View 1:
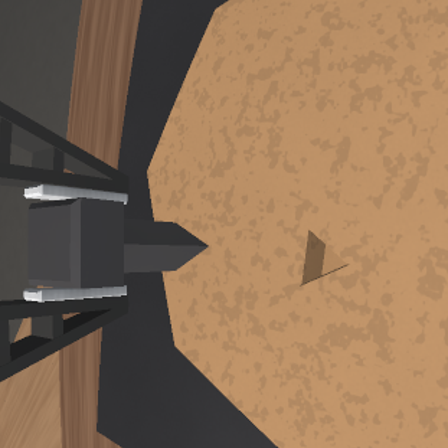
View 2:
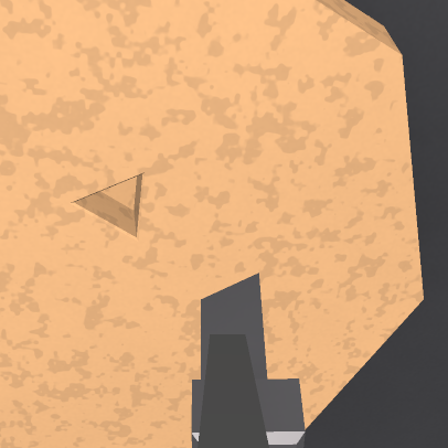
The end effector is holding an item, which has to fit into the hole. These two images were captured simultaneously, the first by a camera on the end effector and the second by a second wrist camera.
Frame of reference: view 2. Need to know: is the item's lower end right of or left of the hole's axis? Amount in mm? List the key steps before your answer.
Tip at (238, 298), hole at (117, 206)
Gap along the axis ≈ 21.1 mm
Pushed straight in, it lands at (219, 212)
Its miss has a component of 99.4 px right
Scale that way ≈ 6.51 px/mm
Offset = 99.4 / 6.51 = 15.3 mm
Final answer: 15.3 mm right
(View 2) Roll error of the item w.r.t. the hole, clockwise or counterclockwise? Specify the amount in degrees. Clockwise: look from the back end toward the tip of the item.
8° counterclockwise
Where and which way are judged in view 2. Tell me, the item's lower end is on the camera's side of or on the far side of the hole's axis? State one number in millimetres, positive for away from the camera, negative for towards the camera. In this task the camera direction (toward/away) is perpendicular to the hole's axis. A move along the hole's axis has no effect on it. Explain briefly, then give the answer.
View 2: tip at (238, 298), hole at (117, 206)
View 1: tip at (187, 246), hole at (318, 259)
Let g be the gap along the axis, d the offset away from view 2's camera, and s the offset to the right in view 2
s ≈ 15.3 mm
In view 2 it looks 13.2 mm out along the axis: 0.55 g + 0.83 d - 0.09 s = 13.2
In view 1 it looks -2.2 mm across the axis (down is positive): -1.0 d + 0.09 s = -2.2
Solving: g = 21.1 mm, d = 3.6 mm
Final answer: 3.6
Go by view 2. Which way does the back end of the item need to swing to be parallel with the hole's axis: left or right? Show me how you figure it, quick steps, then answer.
Tip at (238, 298)
10 mm back along its center line: (241, 346)
If it were straight, that would be at (249, 346)
The difference has a component of 8.5 px left
At about 7.61 px/mm, that's 8.5 / 7.61 = 1.1 mm
Its back end leans asin(1.1 / 10) = 6° that way, so its tip points right
Final answer: right
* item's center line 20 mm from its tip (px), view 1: (108, 244)
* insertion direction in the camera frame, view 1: [0.63, 0.01, 0.77]
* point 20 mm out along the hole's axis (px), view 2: (124, 288)
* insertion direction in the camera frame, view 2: [-0.17, -0.71, 0.68]
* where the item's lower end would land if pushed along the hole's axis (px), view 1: (256, 248)
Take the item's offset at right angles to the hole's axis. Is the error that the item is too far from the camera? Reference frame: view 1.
Yes
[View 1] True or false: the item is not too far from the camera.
False
